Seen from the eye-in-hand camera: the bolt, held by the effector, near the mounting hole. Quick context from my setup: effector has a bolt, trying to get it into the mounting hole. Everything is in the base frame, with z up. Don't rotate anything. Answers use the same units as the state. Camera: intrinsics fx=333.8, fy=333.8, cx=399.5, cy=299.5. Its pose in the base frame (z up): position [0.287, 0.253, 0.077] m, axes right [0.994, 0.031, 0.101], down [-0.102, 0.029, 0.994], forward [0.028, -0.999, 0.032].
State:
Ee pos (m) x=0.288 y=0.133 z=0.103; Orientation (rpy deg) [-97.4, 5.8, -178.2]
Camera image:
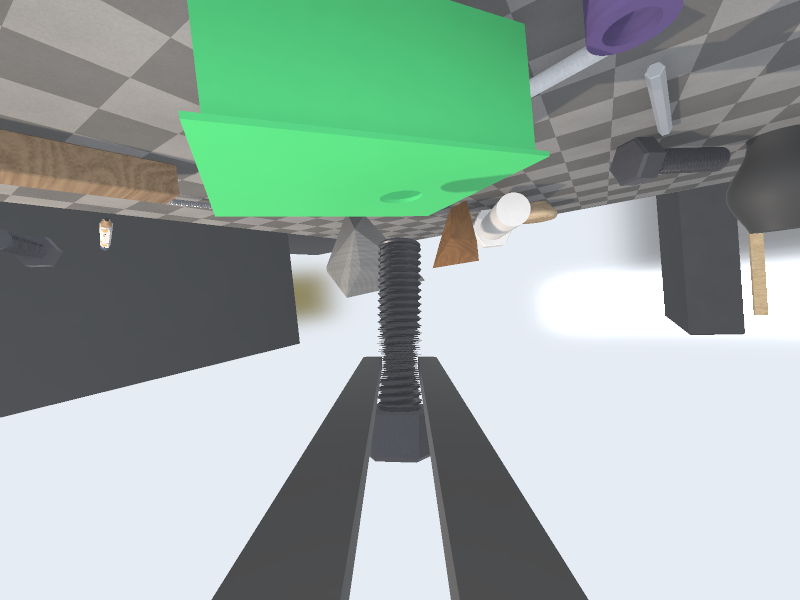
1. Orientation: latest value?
[-97.4, 5.8, -178.2]

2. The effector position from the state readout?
x=0.288 y=0.133 z=0.103
